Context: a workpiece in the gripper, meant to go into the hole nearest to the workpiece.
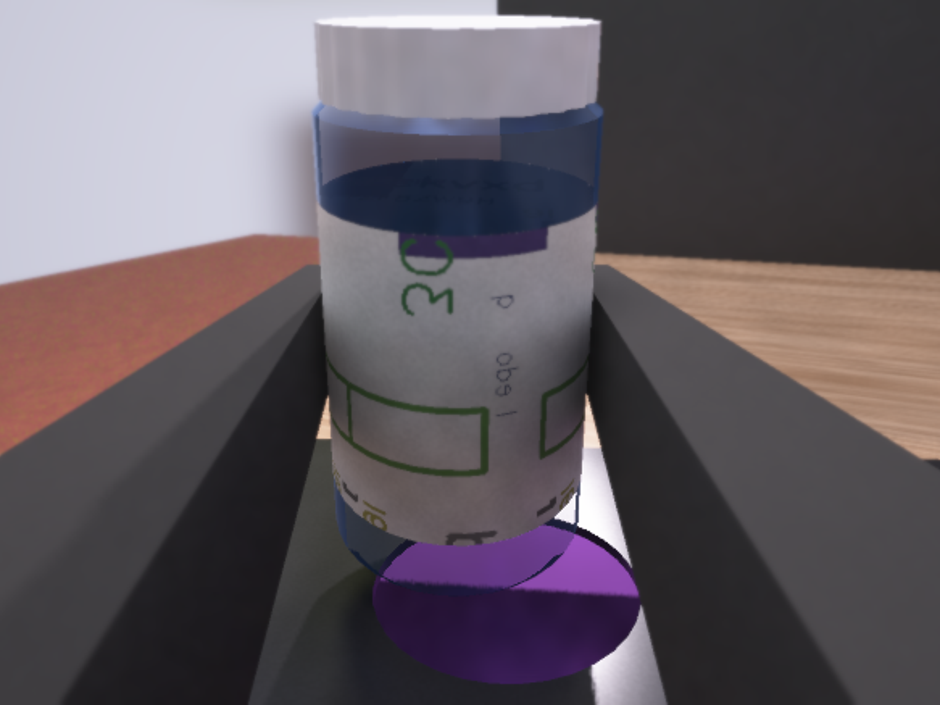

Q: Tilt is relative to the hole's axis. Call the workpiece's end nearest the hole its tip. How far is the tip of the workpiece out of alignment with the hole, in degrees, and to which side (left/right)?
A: 2 degrees, left
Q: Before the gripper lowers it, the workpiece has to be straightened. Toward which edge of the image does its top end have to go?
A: Left
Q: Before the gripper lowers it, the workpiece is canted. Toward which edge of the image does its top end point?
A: Right
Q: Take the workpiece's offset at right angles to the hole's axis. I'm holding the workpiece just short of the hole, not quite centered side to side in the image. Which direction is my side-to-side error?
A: Leftward.
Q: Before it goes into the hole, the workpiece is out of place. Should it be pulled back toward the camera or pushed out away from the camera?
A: Pulled back
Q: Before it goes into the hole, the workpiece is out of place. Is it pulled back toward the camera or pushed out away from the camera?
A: Pushed out
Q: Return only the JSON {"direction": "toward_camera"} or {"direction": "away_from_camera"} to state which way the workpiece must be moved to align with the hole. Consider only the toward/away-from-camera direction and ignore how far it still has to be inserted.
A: {"direction": "toward_camera"}
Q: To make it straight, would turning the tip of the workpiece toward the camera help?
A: Yes
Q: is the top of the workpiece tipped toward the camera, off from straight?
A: yes
